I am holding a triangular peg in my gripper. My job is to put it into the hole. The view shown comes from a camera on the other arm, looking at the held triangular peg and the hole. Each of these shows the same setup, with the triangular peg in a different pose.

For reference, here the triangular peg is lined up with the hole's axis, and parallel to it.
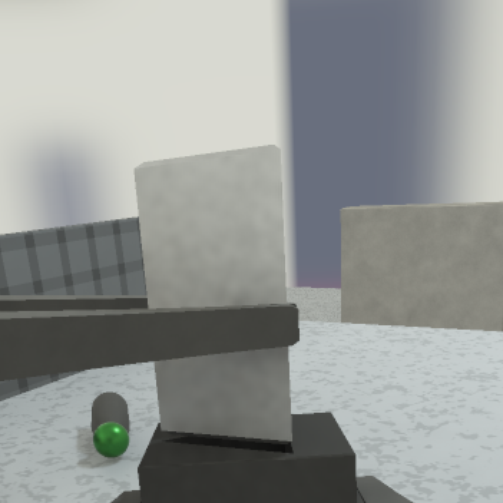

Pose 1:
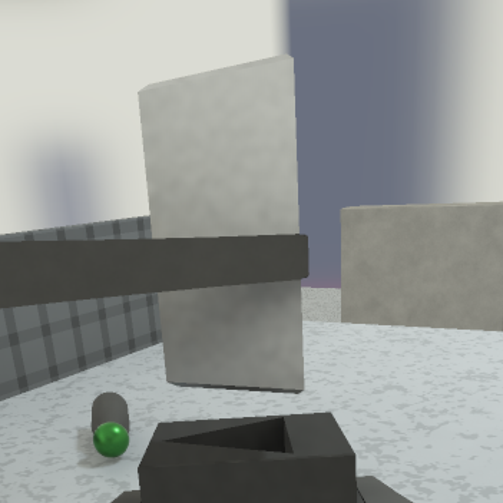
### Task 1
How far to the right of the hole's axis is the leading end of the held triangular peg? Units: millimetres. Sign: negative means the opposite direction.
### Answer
3
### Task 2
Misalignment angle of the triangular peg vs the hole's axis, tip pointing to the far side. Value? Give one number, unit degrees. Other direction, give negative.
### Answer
0
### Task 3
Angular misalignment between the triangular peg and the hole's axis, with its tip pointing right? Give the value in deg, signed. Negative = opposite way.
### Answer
0
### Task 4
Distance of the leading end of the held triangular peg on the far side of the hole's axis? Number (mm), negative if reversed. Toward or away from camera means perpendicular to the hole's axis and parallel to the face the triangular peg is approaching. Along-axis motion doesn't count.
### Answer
-9
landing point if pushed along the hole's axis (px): (260, 444)

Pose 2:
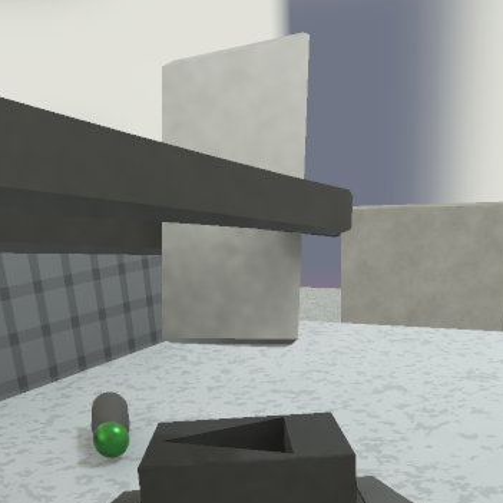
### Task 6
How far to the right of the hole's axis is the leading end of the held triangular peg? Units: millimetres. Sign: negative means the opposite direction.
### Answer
2
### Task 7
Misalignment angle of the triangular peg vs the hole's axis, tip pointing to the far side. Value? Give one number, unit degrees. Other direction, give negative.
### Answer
-8
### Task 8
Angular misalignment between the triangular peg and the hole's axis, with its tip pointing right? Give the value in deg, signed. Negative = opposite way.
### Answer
-5
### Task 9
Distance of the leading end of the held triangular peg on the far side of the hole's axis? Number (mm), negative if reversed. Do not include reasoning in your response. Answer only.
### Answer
1
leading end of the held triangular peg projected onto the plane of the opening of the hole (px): (254, 434)
